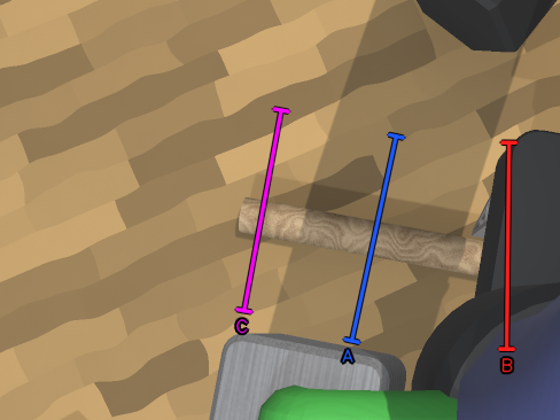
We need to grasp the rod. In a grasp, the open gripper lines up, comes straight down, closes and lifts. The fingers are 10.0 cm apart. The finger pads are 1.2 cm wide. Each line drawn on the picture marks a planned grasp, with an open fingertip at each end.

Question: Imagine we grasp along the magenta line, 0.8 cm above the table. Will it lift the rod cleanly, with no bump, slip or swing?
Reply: Yes
